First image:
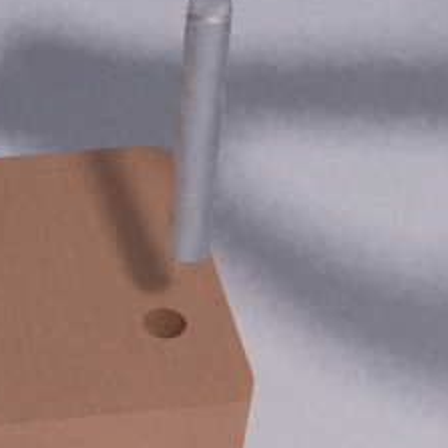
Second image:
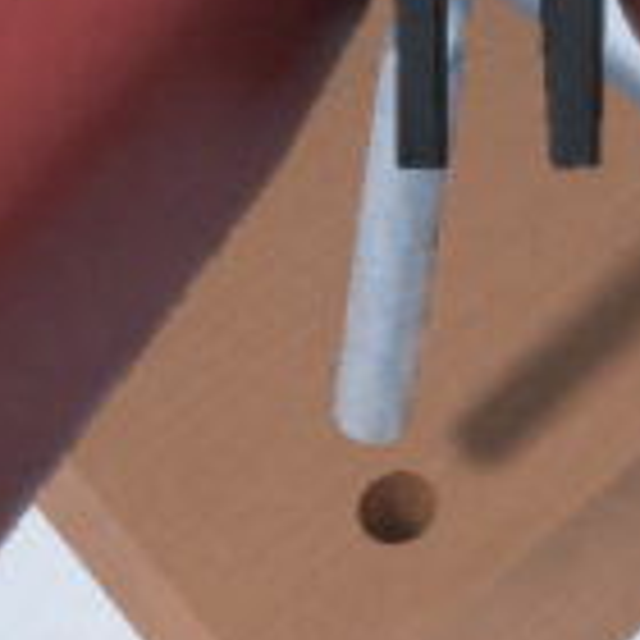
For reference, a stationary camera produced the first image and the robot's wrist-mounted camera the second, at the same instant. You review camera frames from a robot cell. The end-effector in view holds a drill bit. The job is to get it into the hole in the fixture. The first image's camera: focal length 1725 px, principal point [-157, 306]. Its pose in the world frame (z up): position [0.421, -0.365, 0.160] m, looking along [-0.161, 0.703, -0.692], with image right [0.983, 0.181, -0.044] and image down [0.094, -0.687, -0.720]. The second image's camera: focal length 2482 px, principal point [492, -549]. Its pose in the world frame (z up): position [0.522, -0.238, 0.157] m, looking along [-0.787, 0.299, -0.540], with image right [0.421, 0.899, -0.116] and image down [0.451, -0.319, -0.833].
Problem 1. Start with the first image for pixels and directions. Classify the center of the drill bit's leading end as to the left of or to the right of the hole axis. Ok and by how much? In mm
right, 1.6 mm
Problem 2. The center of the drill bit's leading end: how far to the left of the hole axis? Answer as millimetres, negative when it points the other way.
-1.6
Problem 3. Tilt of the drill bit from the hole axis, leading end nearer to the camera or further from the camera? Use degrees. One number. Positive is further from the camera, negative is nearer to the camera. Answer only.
-16
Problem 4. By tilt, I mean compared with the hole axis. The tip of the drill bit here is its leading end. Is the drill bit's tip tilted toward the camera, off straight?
Yes.
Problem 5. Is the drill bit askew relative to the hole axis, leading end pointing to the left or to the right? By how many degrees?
right, 2 degrees
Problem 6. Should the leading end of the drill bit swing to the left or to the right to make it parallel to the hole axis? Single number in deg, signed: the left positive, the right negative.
2
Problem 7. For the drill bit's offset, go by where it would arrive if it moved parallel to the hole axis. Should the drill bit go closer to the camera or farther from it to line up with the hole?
Farther
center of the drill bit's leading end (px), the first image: [186, 256]
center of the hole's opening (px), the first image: [164, 323]
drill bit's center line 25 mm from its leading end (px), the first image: [206, 44]
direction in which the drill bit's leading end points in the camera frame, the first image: [0.01, 0.88, 0.47]
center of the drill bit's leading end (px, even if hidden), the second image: [371, 418]
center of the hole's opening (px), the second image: [397, 507]
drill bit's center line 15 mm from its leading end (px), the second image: [399, 227]
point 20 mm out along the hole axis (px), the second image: [351, 302]
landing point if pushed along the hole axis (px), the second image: [397, 531]
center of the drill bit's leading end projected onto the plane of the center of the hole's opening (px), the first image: [177, 328]
